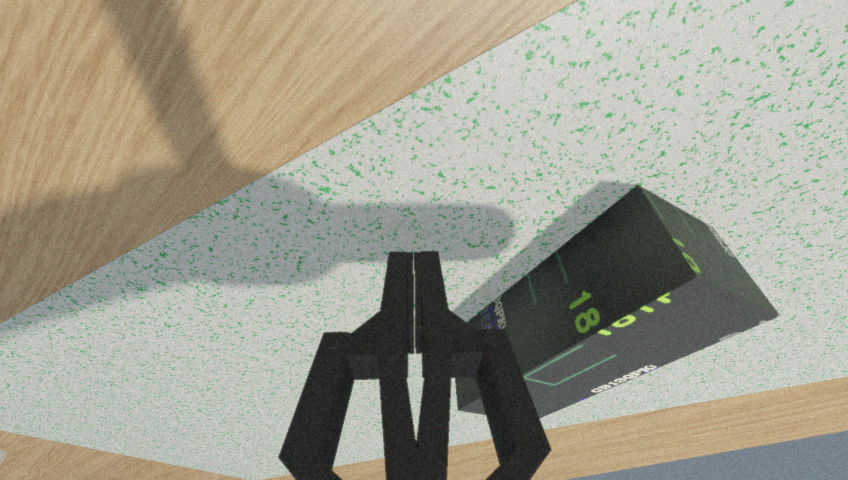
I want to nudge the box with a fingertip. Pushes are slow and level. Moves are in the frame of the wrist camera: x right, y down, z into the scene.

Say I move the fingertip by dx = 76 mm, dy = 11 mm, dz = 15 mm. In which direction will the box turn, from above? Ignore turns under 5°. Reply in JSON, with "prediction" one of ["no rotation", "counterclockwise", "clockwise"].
{"prediction": "clockwise"}

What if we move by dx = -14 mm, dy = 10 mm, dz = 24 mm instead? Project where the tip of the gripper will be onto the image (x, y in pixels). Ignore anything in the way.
(382, 286)
